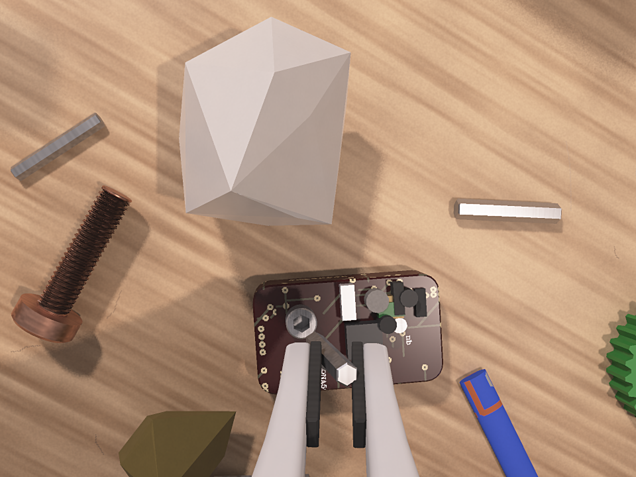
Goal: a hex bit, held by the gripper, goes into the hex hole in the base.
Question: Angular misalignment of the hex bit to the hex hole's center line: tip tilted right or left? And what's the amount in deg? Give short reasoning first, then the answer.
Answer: Tip at (314, 340)
30 mm back along its center line: (346, 373)
If it were straight, that would be at (324, 371)
The difference has a component of 21.8 px right
At about 4.8 px/mm, that's 21.8 / 4.8 = 4.5 mm
Its back end leans asin(4.5 / 30) = 9° that way, so its tip points left
=> 9° left
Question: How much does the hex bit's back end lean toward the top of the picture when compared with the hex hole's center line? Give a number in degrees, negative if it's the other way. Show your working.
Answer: Tip at (314, 340)
30 mm back along its center line: (346, 373)
If it were straight, that would be at (324, 371)
The difference has a component of 3.1 px toward the bottom of the picture
At about 4.76 px/mm, that's 3.1 / 4.76 = 0.7 mm
Its back end leans asin(0.7 / 30) = 1° that way, so its tip points toward the top of the picture
=> -1
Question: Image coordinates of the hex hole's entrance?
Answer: (301, 323)
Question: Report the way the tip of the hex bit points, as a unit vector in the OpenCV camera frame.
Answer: [-0.23, -0.07, 0.97]
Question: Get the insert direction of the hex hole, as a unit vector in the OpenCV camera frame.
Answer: [-0.08, -0.05, 1.00]
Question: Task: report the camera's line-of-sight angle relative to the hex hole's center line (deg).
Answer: 11
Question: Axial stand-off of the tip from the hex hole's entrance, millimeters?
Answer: Hard to tell from nearly end-on: about 8 to 27 mm. A side view would help.
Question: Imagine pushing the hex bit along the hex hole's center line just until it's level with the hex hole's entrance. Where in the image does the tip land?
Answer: (309, 324)
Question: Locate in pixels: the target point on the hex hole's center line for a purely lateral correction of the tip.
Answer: (305, 339)
